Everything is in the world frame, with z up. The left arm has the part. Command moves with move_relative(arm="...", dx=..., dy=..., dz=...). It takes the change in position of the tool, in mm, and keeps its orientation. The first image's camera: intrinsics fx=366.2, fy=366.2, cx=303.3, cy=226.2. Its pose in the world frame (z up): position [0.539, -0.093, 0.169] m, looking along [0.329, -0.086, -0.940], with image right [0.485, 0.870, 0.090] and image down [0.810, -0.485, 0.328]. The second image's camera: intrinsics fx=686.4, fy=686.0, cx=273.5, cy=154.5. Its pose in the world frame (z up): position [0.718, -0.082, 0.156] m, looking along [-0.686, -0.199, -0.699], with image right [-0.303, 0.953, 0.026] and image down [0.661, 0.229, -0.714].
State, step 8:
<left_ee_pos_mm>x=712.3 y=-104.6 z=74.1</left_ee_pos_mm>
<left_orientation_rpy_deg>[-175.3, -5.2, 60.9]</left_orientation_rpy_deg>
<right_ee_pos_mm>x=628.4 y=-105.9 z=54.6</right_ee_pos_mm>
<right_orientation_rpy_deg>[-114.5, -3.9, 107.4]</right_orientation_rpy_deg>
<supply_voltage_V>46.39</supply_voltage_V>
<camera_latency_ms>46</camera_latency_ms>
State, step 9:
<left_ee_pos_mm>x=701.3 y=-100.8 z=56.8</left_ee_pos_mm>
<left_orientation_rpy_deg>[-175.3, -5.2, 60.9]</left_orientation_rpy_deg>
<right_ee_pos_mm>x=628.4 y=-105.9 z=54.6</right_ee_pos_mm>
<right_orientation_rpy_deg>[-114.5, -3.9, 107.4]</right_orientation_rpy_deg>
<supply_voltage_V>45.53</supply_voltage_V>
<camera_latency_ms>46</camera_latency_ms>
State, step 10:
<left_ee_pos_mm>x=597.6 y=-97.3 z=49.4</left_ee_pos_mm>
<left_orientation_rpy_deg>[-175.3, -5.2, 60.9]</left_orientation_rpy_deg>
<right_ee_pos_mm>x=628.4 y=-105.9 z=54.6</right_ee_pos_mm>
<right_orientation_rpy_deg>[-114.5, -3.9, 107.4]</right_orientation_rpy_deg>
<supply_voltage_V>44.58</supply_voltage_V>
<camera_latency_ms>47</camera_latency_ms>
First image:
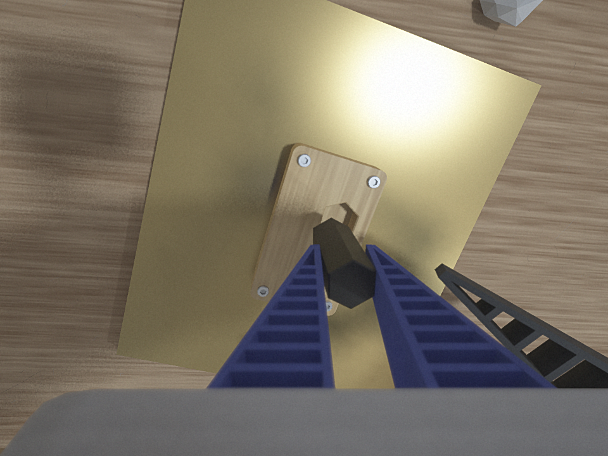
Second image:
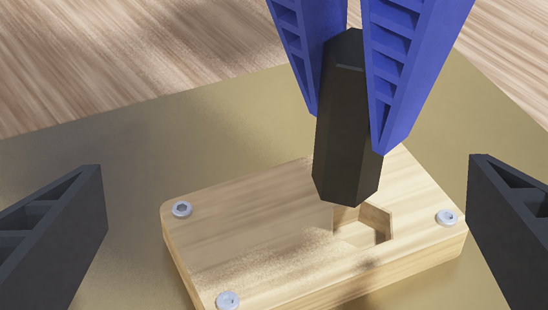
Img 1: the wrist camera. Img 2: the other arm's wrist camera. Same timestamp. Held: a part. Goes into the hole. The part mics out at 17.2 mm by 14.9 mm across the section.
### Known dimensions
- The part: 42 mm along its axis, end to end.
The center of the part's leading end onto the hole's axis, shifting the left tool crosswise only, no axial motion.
move_relative(arm="left", dx=0.5, dy=6.2, dz=0.0)
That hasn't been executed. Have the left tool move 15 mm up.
move_relative(arm="left", dx=0.0, dy=0.0, dz=15.0)
